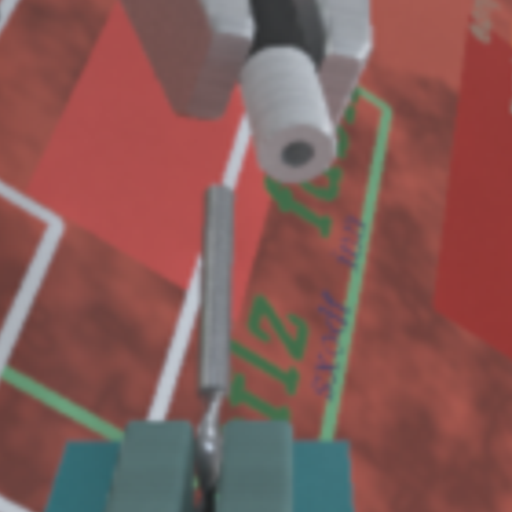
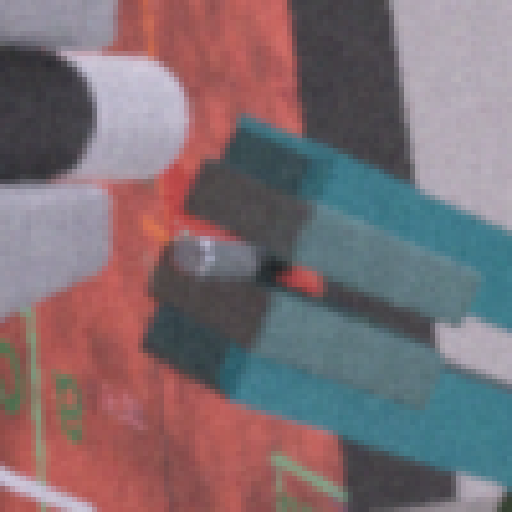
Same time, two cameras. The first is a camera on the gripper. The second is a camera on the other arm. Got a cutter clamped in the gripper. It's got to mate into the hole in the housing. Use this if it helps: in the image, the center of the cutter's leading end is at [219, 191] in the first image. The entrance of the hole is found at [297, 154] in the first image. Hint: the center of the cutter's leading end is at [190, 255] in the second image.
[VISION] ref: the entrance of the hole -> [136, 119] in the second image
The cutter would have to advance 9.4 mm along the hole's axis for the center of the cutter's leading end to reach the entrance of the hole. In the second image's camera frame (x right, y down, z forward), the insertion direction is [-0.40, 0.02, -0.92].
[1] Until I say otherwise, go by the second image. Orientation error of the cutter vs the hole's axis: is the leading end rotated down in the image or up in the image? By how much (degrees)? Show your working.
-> Leading end at [190, 255]
50 mm back along its center line: [275, 264]
If it were straight, that would be at [406, 233]
The difference has a component of 27.6 px down in the image
At about 9.55 px/mm, that's 27.6 / 9.55 = 2.9 mm
Its back end leans asin(2.9 / 50) = 3° that way, so its leading end points up in the image
So: 3° up
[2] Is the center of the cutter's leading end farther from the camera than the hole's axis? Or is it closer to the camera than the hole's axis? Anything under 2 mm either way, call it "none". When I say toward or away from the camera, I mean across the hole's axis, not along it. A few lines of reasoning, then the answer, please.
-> The second image: leading end at [190, 255], hole at [136, 119]
The first image: leading end at [219, 191], hole at [297, 154]
Let g be the gap along the axis, d the offset away from the second image's camera, and s the offset downward in the second image
s ≈ 11.0 mm
In the second image it looks 4.7 mm out along the axis: 0.47 g - 0.88 d + 0.06 s = 4.7
In the first image it looks 1.7 mm out along the axis: 0.66 g + 0.61 d - 0.43 s = 1.7
Solving: g = 9.4 mm, d = 0.4 mm
So: none
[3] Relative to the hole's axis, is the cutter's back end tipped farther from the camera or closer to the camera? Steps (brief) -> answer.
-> Leading end at [190, 255]
50 mm back along its center line: [275, 264]
If it were straight, that would be at [406, 233]
The difference has a component of 124.3 px farther from the camera
At about 8.83 px/mm, that's 124.3 / 8.83 = 14.1 mm
Its back end leans asin(14.1 / 50) = 16° that way, so its leading end points closer to the camera
So: Farther
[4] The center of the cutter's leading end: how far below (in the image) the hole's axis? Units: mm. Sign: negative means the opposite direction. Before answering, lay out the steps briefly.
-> Leading end at [190, 255], hole at [136, 119]
Gap along the axis ≈ 9.4 mm
Pushed straight in, it lands at [136, 260]
Its miss has a component of 141.0 px down in the image
Scale that way ≈ 12.86 px/mm
Offset = 141.0 / 12.86 = 11.0 mm
So: +11.0
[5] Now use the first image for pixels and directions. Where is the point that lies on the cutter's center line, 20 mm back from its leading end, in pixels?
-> [213, 355]
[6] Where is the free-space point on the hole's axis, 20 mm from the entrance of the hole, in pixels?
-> [330, 275]
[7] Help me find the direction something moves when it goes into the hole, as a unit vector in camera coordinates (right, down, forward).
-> [-0.17, -0.67, 0.73]
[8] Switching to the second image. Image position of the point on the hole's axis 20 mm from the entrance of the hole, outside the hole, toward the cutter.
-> [245, 122]
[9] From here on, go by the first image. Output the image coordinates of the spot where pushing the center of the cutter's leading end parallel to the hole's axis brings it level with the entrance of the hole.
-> [208, 136]
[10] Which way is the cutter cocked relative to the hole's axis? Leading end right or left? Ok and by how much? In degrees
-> 12° right
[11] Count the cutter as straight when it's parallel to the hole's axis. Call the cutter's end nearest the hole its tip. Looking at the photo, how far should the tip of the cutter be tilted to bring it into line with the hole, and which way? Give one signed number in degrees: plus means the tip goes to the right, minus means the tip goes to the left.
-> -12°
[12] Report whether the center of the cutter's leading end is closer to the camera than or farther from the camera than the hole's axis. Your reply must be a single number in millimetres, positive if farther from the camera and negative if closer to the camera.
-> -5.6
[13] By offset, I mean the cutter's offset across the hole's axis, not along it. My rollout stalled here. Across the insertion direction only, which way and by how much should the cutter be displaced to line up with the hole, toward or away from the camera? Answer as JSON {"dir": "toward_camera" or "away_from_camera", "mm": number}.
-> {"dir": "away_from_camera", "mm": 5.6}
